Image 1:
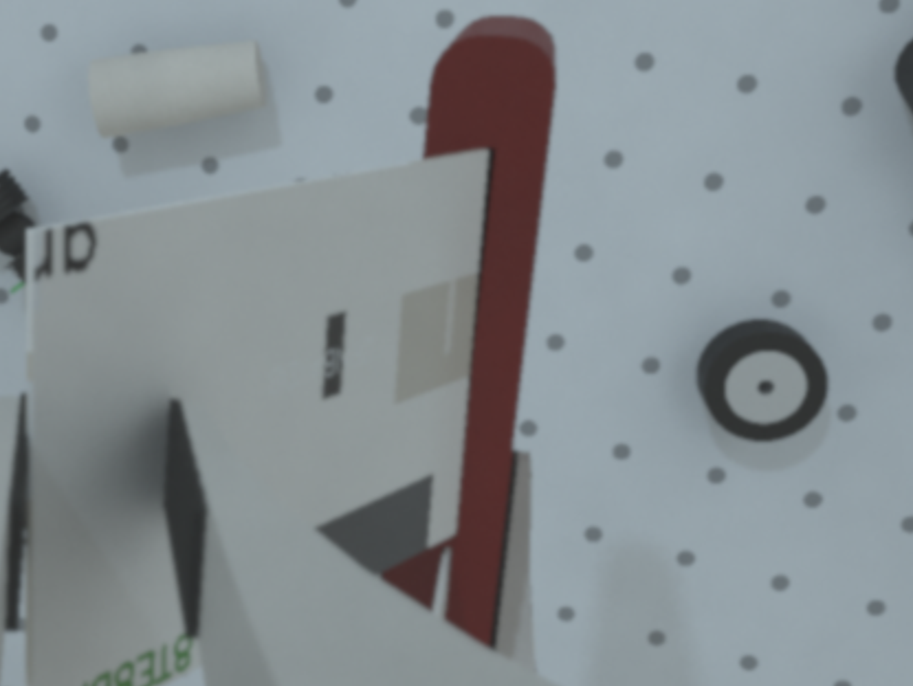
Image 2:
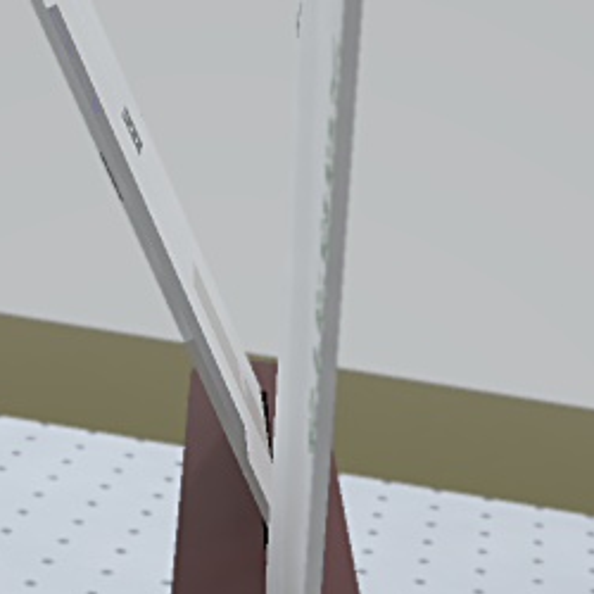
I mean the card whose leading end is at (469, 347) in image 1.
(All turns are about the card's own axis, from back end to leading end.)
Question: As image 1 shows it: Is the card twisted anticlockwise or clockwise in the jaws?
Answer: Anticlockwise
